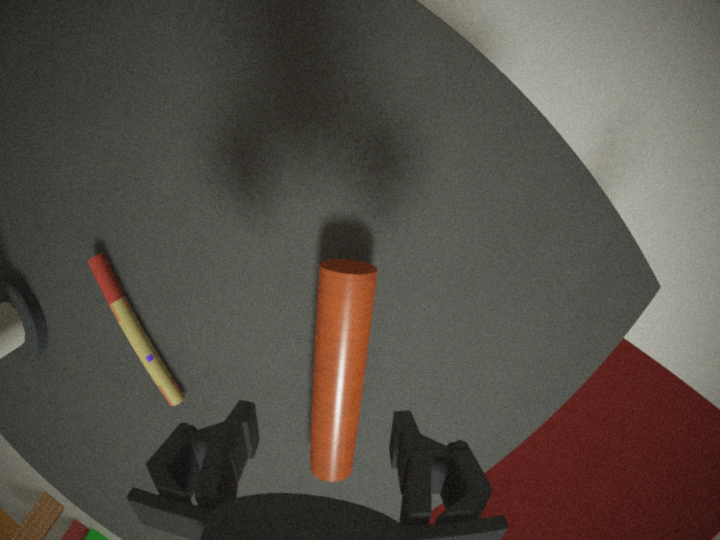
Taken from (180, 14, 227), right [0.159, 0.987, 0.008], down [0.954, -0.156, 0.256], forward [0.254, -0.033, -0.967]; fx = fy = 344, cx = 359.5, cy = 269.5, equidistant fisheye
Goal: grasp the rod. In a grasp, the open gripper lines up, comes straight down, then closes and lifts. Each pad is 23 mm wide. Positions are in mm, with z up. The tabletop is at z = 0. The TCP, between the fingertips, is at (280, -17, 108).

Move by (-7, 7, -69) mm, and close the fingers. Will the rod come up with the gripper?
No

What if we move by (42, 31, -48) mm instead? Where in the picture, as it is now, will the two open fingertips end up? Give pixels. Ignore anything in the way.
(345, 420) and (441, 420)

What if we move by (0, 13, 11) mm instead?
(280, 436) and (424, 441)

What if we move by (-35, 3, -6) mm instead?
(244, 347) and (387, 356)

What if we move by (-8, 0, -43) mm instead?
(272, 361) and (382, 367)
